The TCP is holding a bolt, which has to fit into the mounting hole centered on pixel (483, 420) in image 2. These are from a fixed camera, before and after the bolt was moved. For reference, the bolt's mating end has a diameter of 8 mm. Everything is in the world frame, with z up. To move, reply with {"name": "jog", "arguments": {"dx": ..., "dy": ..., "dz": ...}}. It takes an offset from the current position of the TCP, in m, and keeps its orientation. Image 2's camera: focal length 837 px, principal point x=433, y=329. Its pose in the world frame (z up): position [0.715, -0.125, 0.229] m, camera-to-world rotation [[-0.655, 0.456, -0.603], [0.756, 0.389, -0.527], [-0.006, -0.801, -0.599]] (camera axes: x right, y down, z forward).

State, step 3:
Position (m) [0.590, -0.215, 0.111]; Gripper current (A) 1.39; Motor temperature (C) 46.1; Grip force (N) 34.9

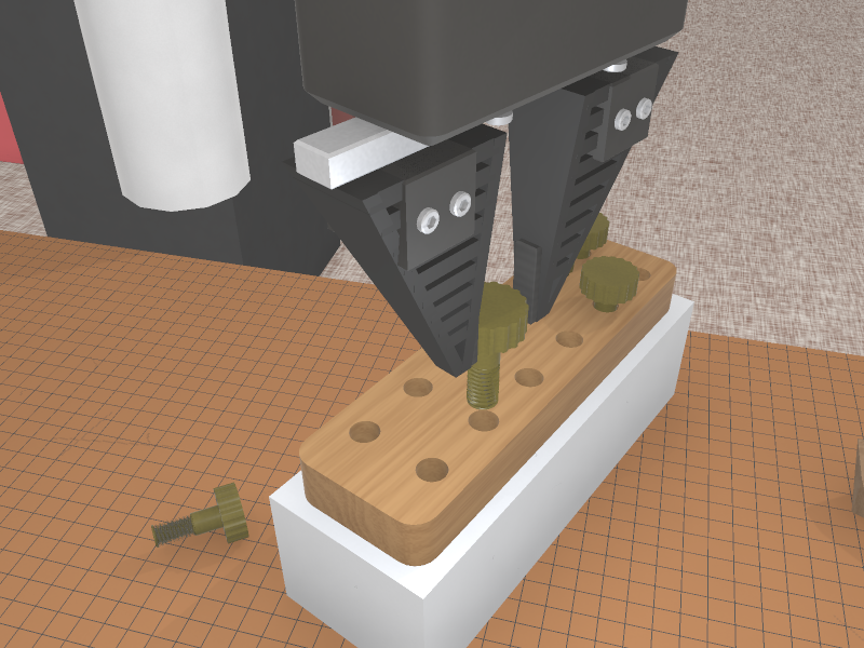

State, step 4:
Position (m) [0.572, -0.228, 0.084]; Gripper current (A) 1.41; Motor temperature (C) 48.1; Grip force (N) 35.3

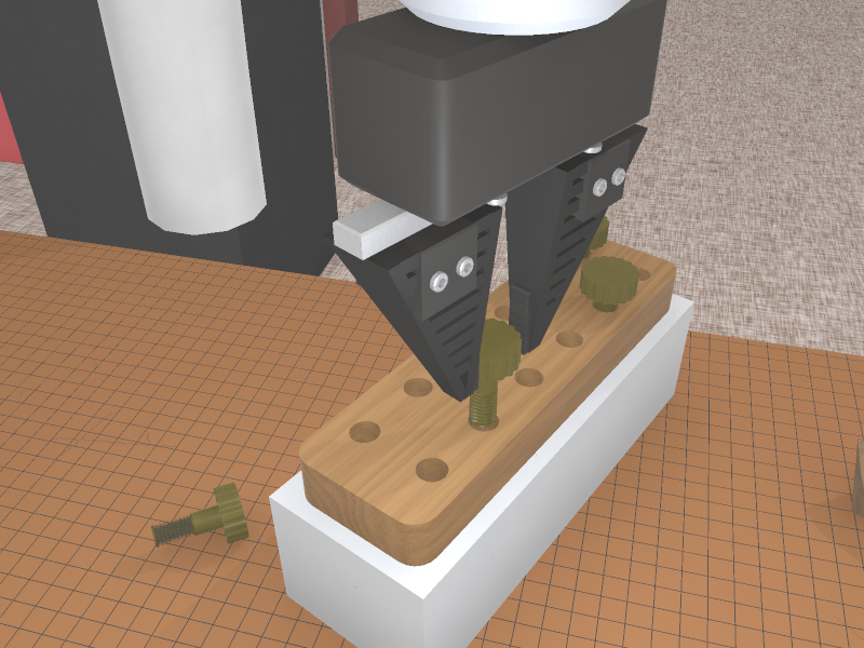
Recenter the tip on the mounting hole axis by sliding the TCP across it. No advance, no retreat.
{"name": "jog", "arguments": {"dx": 0.000, "dy": 0.000, "dz": 0.000}}
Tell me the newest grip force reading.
35.3 N
